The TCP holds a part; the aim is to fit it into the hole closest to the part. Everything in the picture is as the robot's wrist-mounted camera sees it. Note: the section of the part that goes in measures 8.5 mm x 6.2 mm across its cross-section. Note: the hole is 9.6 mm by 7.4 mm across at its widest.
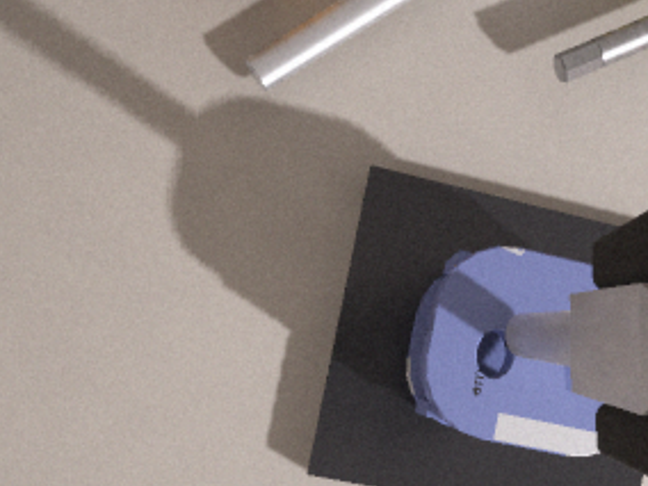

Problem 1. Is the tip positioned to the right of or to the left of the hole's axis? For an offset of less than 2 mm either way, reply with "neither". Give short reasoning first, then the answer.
Tip at (520, 335), hole at (495, 353)
Gap along the axis ≈ 1.9 mm
Pushed straight in, it lands at (518, 335)
Its miss has a component of 23.0 px to the right
Scale that way ≈ 4.93 px/mm
Offset = 23.0 / 4.93 = 4.7 mm
So: Right

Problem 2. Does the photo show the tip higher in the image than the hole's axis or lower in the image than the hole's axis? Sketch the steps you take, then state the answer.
Tip at (520, 335), hole at (495, 353)
Gap along the axis ≈ 1.9 mm
Pushed straight in, it lands at (518, 335)
Its miss has a component of 18.0 px toward the top of the picture
Scale that way ≈ 5.06 px/mm
Offset = 18.0 / 5.06 = 3.6 mm
So: Higher

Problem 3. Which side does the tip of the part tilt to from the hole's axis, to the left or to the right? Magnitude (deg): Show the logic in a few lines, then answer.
Tip at (520, 335)
50 mm back along its center line: (593, 340)
If it were straight, that would be at (613, 319)
The difference has a component of 19.5 px to the left
At about 7.12 px/mm, that's 19.5 / 7.12 = 2.7 mm
Its rear end leans asin(2.7 / 50) = 3° that way, so its tip points to the right
So: 3° right

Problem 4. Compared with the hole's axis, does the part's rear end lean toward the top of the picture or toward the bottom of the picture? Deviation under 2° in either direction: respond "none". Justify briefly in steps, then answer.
Tip at (520, 335)
50 mm back along its center line: (593, 340)
If it were straight, that would be at (613, 319)
The difference has a component of 20.9 px toward the bottom of the picture
At about 7.45 px/mm, that's 20.9 / 7.45 = 2.8 mm
Its rear end leans asin(2.8 / 50) = 3° that way, so its tip points toward the top of the picture
So: Down

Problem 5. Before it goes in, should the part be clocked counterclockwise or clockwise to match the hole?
clockwise

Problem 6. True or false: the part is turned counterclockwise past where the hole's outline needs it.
True

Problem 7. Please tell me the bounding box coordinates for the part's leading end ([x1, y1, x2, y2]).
[507, 316, 533, 354]

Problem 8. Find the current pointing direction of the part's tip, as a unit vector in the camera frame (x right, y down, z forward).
[-0.10, -0.08, 0.99]

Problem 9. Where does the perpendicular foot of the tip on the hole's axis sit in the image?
(497, 353)

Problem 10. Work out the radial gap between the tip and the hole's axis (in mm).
5.9
